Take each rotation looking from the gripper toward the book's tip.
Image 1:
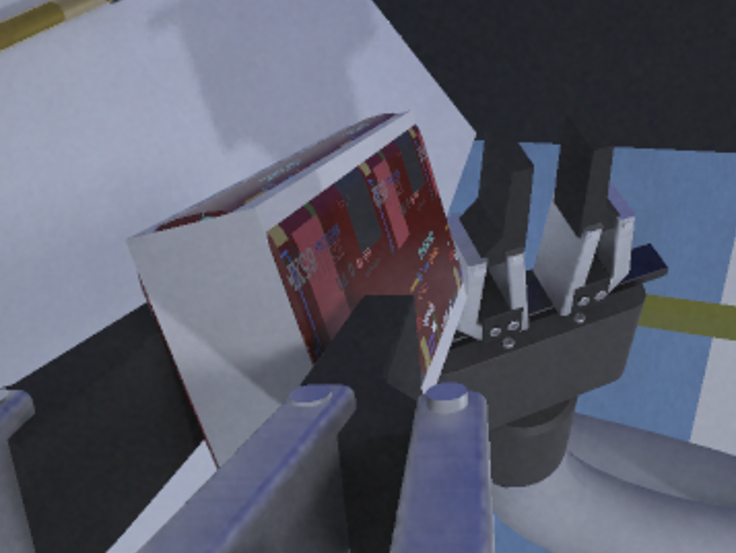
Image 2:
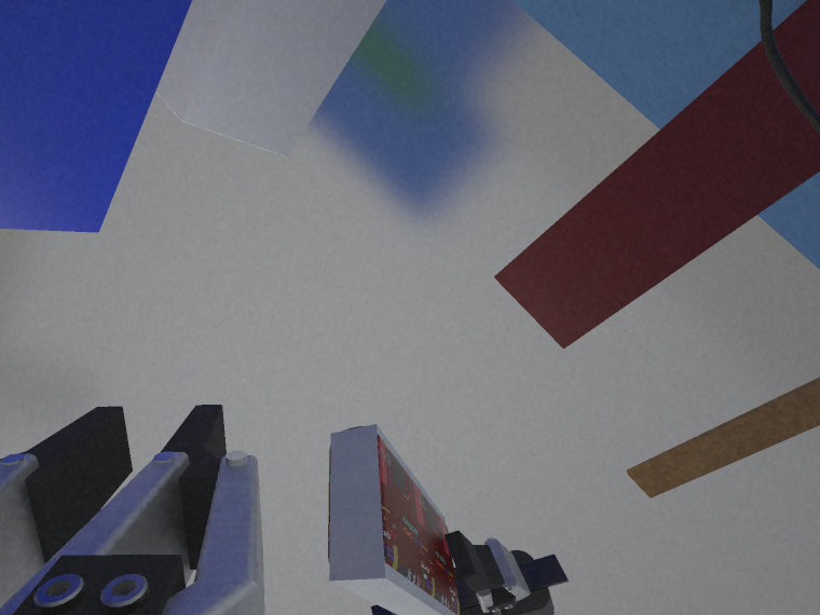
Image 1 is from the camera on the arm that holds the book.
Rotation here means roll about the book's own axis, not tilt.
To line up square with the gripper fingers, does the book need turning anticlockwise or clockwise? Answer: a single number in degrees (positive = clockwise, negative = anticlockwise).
13
